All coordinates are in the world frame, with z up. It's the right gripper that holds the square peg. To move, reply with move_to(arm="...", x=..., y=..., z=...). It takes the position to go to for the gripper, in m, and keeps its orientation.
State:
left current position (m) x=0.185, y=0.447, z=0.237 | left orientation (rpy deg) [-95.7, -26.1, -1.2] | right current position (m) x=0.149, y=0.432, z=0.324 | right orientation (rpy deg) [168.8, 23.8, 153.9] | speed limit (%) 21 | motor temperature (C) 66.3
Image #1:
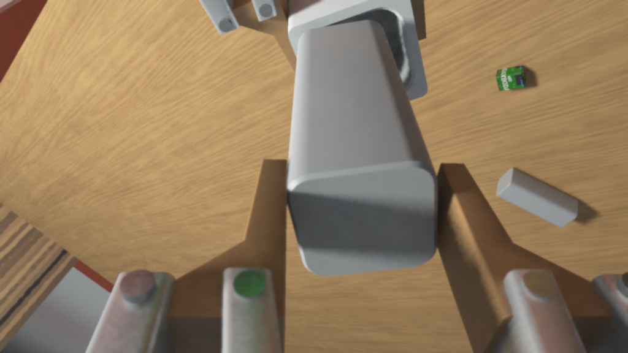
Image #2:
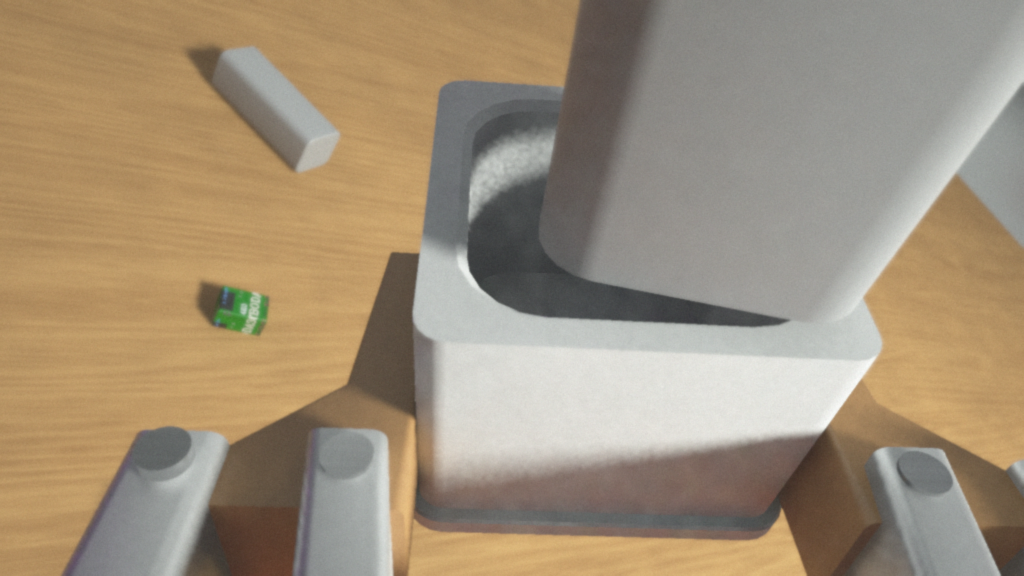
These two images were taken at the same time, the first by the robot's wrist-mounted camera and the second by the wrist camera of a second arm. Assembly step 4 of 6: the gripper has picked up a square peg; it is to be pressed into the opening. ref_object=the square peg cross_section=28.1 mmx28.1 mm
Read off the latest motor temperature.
66.3 C
